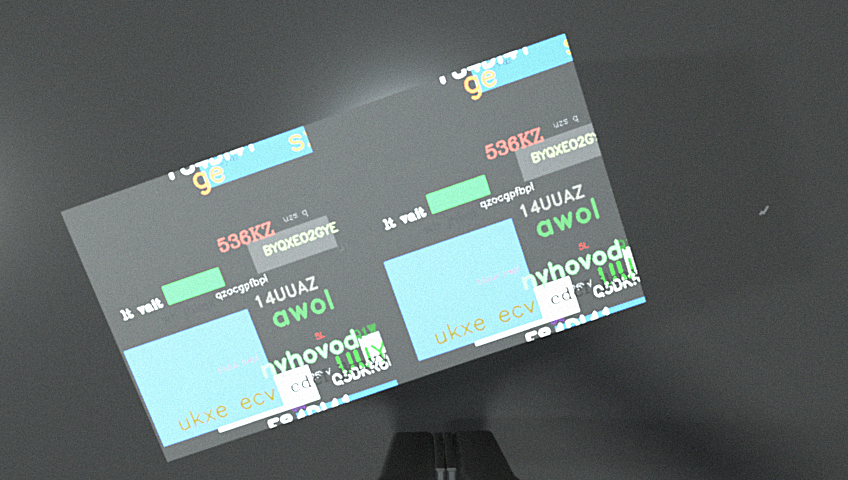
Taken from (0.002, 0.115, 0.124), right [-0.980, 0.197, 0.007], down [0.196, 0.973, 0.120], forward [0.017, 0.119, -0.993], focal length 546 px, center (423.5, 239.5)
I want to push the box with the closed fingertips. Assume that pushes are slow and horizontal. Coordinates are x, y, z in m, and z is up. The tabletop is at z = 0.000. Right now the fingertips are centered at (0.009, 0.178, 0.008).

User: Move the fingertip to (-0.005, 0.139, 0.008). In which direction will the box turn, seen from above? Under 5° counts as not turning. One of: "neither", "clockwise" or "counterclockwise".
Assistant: counterclockwise

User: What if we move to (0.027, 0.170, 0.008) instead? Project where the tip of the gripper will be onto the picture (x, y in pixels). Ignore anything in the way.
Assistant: (359, 438)
